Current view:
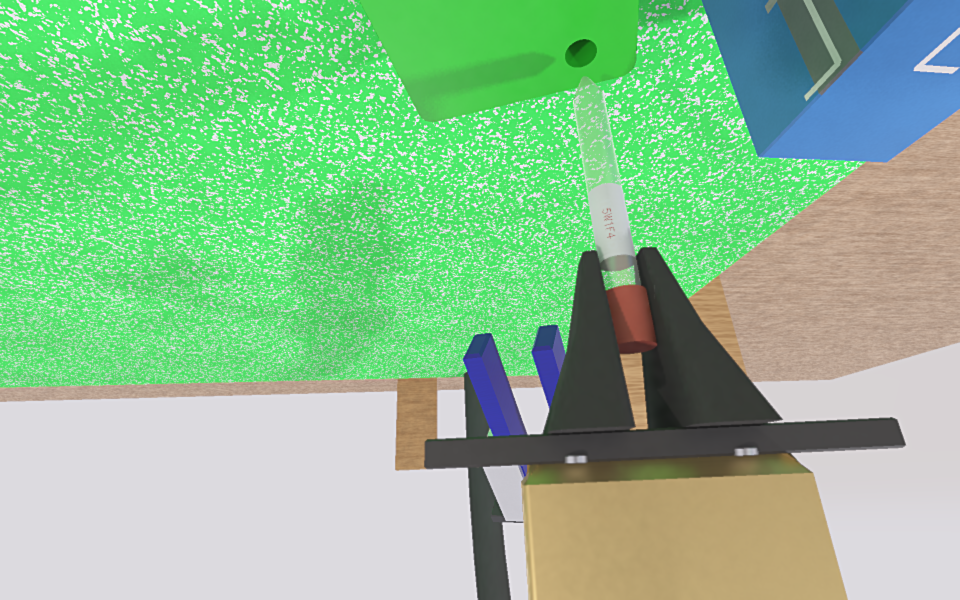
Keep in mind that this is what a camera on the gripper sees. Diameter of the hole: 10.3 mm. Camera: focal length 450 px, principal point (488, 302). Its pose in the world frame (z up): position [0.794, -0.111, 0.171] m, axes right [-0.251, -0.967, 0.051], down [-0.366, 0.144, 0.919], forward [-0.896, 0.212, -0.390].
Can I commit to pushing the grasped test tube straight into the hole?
Yes. It's lined up and straight, so push it straight in.
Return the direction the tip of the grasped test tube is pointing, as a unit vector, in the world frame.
[0.00, -0.01, -1.00]
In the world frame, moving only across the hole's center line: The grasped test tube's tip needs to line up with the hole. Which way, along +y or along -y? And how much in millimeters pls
0 mm
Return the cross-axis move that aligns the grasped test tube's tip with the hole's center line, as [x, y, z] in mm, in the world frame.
[-0.1, -0.2, 0.0]
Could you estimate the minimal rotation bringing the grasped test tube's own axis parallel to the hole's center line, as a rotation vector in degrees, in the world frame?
[0, 0, 0]
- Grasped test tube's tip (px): (584, 79)
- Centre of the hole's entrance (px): (580, 53)
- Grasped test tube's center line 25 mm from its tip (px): (595, 141)
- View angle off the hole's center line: 40 deg
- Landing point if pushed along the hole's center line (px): (580, 53)
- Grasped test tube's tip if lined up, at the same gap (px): (585, 79)
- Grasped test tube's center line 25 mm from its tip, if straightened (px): (596, 141)
